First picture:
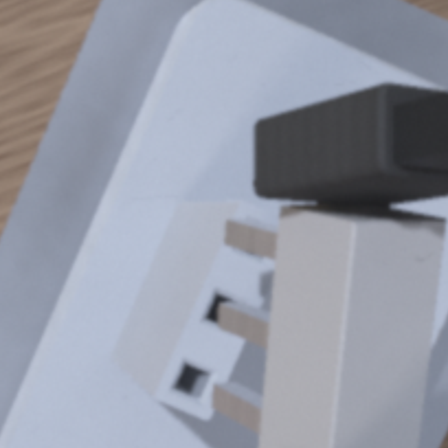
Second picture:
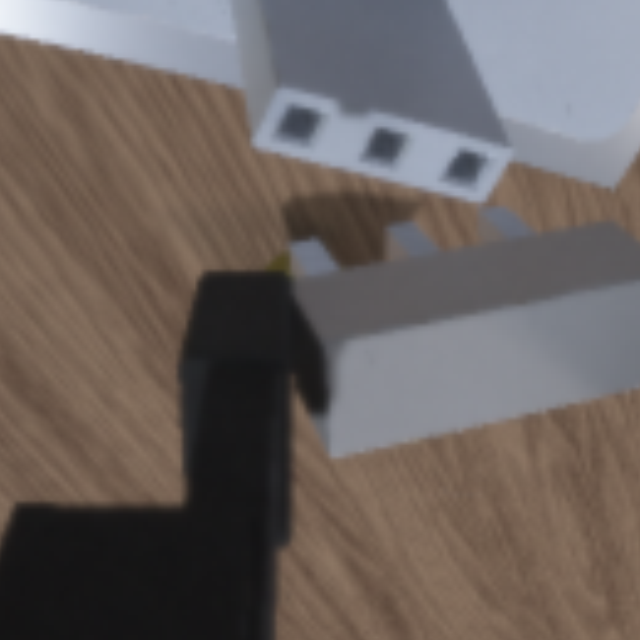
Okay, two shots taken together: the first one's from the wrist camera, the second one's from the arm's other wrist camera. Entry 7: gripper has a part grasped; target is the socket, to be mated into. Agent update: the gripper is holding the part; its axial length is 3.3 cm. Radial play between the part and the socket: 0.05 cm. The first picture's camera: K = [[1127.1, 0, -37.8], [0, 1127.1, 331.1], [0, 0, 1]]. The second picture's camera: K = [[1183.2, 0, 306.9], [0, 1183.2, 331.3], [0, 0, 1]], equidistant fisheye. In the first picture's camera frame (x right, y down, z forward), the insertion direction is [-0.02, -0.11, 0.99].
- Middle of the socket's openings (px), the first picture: (225, 311)
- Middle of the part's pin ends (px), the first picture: (229, 314)
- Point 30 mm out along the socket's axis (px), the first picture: (283, 332)
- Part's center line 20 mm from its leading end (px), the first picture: (315, 349)
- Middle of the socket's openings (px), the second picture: (387, 147)
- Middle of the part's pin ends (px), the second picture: (400, 237)
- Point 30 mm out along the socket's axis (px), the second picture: (436, 312)
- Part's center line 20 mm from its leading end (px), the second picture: (461, 307)
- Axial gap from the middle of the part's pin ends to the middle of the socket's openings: 14 mm
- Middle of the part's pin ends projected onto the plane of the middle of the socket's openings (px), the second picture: (379, 166)
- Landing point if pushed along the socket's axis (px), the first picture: (206, 306)
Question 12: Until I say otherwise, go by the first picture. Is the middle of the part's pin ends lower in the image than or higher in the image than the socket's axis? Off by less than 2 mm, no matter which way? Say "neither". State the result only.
neither
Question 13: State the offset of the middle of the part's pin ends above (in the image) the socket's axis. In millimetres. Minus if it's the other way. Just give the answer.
1
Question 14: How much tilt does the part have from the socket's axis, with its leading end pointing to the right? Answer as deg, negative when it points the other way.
-18.2
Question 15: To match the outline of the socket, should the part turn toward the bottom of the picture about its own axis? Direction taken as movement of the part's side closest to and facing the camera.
No
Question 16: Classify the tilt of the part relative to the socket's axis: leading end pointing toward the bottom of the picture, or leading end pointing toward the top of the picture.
Up
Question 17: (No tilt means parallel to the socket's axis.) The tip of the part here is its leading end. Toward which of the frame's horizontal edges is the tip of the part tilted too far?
Toward the top edge
